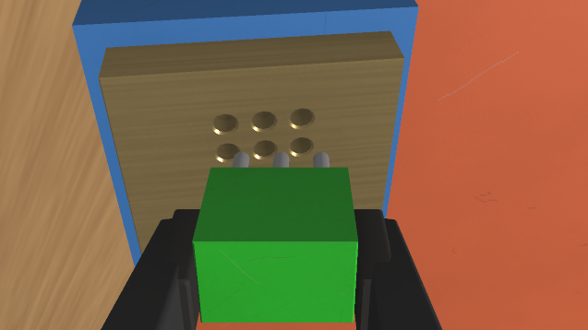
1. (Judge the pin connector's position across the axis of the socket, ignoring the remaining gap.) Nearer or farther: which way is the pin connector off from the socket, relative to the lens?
Farther
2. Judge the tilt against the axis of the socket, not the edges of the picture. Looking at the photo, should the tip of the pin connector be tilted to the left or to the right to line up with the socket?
To the left.
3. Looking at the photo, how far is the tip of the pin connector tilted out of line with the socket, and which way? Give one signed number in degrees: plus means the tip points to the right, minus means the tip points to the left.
7°
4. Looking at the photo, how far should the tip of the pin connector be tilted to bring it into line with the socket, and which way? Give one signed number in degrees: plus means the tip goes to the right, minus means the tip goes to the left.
-7°
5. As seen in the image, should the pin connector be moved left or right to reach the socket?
Left
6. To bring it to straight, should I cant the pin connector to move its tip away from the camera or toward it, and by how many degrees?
Tip toward the camera, 11°
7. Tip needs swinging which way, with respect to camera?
Toward the camera.
